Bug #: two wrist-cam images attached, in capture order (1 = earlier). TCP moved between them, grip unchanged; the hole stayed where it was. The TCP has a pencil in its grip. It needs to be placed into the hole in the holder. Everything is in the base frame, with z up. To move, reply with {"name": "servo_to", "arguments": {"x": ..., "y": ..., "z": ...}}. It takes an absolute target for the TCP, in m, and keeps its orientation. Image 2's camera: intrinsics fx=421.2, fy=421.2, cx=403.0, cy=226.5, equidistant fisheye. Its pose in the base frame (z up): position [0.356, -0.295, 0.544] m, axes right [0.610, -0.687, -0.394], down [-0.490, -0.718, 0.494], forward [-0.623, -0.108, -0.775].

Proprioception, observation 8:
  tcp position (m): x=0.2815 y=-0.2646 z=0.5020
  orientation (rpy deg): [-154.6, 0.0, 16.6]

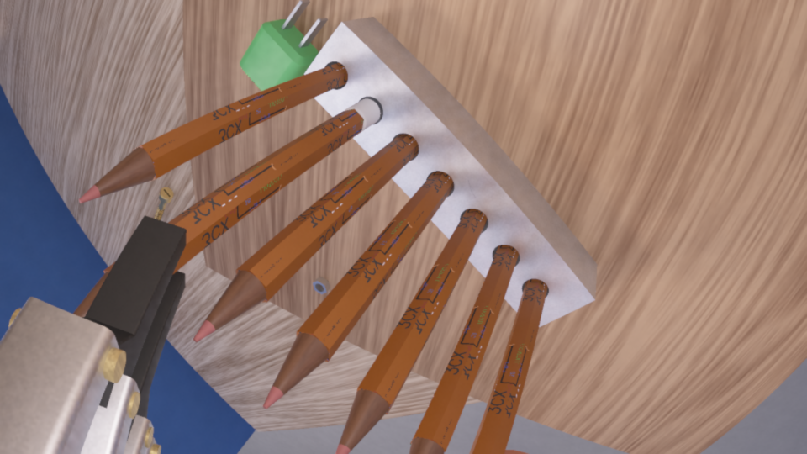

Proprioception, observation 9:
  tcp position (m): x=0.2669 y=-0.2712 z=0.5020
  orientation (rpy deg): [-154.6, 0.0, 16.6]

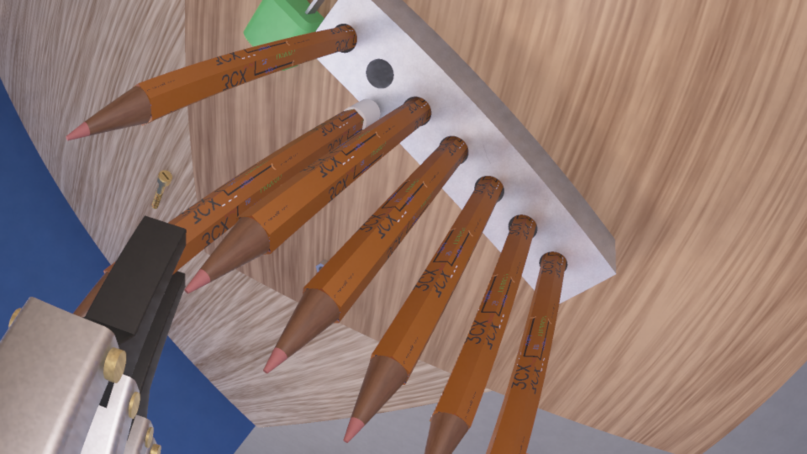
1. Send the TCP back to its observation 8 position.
{"name": "servo_to", "arguments": {"x": 0.2815, "y": -0.2646, "z": 0.5020}}
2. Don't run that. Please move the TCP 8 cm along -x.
{"name": "servo_to", "arguments": {"x": 0.1869, "y": -0.2712, "z": 0.5020}}
